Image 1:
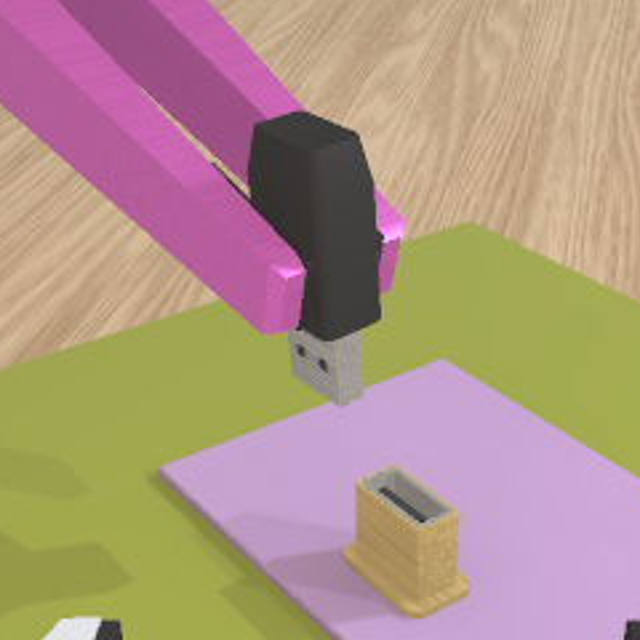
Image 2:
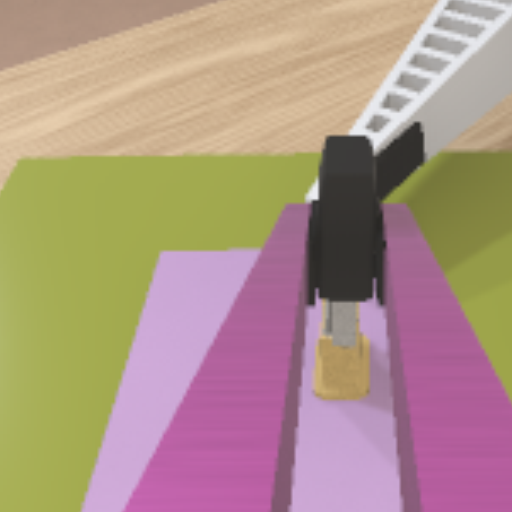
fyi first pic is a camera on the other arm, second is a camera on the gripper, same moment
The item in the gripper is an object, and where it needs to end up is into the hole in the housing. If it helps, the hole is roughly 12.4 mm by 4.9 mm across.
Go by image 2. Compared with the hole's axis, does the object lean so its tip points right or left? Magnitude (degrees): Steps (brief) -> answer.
Tip at x=343, y=326
30 mm back along its center line: x=347, y=191
If it were straight, that would be at x=338, y=190
The difference has a component of 9.0 px right
At about 5.72 px/mm, that's 9.0 / 5.72 = 1.6 mm
Its back end leans asin(1.6 / 30) = 3° that way, so its tip points left
Final answer: 3° left
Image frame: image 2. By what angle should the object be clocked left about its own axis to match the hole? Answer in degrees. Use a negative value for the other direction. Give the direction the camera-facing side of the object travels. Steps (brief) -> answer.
Across its tip, its midline runs from x=331, y=326 to x=355, y=326
Matched to the hole, that would run from x=331, y=325 to x=355, y=326
So it's rolled about 1° right
Final answer: 1
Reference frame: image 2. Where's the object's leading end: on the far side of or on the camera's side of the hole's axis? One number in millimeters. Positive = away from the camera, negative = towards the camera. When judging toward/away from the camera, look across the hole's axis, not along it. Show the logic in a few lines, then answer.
Image 2: tip at x=343, y=326, hole at x=340, y=314
Image 1: tip at x=327, y=386, hole at x=406, y=496
Let g be the gap along the axis, d the offset away from image 2's camera, and s the offset to the right in image 2
s ≈ 0.6 mm
In image 2 it looks -2.2 mm out along the axis: 0.78 g + 0.62 d = -2.2
In image 1 it looks 15.8 mm out along the axis: 0.81 g - 0.44 d - 0.39 s = 15.8
Solving: g = 10.6 mm, d = -16.9 mm
Final answer: -16.9
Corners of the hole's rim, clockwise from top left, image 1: x=366, y=482, x=393, y=471, x=447, y=511, x=420, y=523
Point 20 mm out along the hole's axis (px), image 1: x=409, y=373
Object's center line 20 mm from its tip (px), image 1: x=316, y=259
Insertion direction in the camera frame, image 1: [0.00, 0.79, 0.61]
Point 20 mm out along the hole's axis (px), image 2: x=336, y=234
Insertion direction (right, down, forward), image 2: [0.03, 0.88, 0.47]
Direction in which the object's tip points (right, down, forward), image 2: [-0.02, 0.88, 0.48]
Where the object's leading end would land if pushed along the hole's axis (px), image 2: x=345, y=370
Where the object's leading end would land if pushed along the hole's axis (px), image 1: x=329, y=447
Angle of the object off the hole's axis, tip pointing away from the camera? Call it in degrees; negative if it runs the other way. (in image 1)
1
